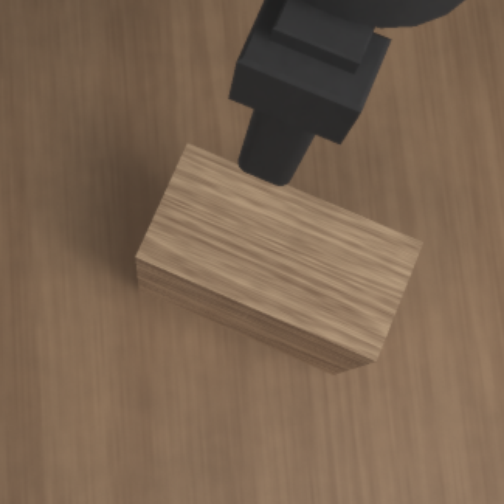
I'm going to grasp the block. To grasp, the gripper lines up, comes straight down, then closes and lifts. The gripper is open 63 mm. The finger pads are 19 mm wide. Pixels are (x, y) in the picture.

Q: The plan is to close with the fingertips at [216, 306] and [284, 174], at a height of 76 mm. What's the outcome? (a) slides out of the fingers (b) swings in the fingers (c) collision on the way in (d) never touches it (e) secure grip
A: a
